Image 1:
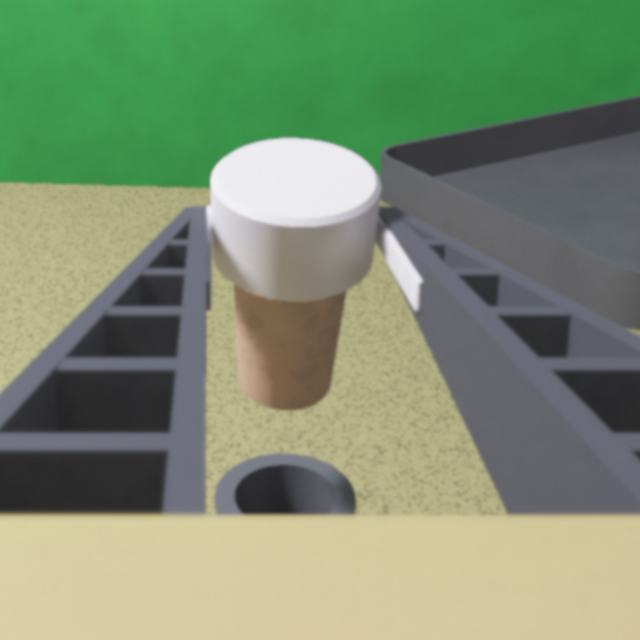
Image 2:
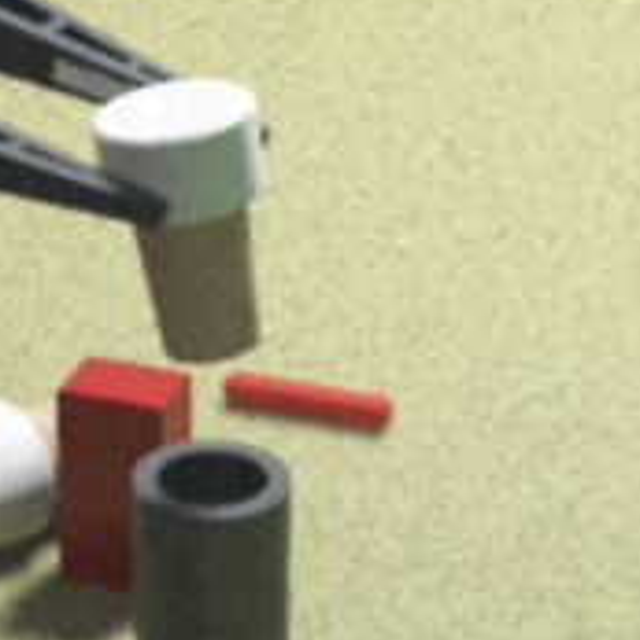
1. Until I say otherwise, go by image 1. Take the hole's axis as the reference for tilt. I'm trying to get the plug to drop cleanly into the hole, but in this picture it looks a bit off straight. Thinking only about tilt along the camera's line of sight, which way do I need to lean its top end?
Away from the camera

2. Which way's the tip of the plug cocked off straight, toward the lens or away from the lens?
Away

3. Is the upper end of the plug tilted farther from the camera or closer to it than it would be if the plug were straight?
closer

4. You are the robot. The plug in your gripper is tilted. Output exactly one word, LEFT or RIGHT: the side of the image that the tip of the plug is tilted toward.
LEFT

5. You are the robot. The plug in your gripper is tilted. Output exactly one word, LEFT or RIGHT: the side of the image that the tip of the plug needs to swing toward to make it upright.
RIGHT

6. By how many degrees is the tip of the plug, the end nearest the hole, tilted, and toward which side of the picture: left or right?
2° to the left
